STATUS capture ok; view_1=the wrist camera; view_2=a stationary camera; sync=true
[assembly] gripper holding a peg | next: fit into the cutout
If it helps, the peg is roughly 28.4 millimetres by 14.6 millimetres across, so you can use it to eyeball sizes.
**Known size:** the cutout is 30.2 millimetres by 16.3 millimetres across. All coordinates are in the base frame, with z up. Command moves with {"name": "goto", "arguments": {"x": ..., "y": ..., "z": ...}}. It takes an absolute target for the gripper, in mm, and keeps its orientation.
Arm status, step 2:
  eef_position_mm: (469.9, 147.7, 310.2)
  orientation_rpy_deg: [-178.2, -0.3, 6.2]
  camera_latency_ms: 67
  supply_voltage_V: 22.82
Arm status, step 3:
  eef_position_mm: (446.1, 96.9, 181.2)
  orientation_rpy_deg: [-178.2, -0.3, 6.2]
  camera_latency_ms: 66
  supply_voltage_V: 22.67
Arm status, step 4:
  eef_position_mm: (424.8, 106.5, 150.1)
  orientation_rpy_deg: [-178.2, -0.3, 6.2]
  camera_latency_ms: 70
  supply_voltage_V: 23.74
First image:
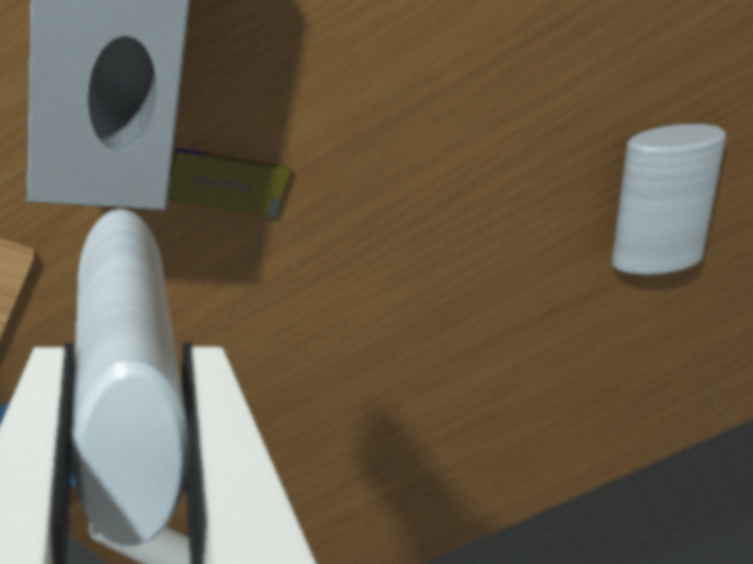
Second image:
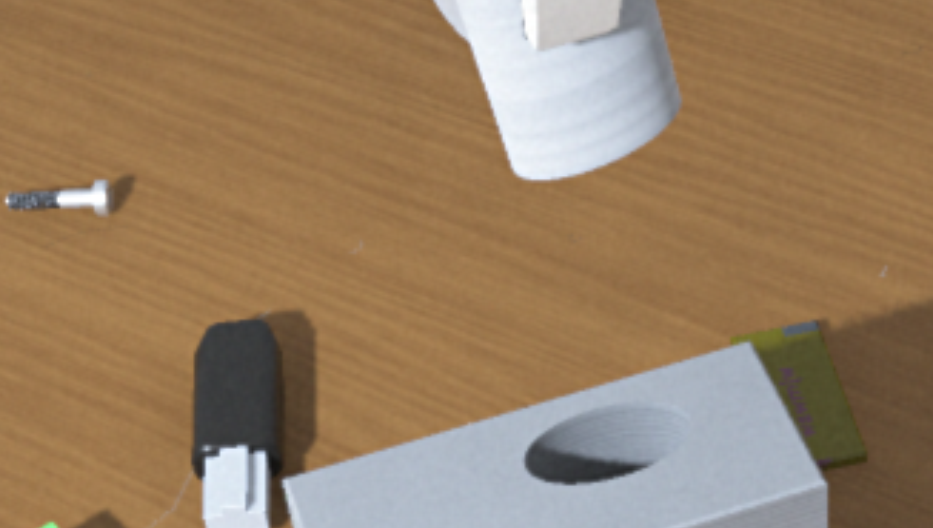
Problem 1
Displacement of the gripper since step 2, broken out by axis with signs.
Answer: (-45.1, -41.2, -160.1)
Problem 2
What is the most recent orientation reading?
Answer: [-178.2, -0.3, 6.2]
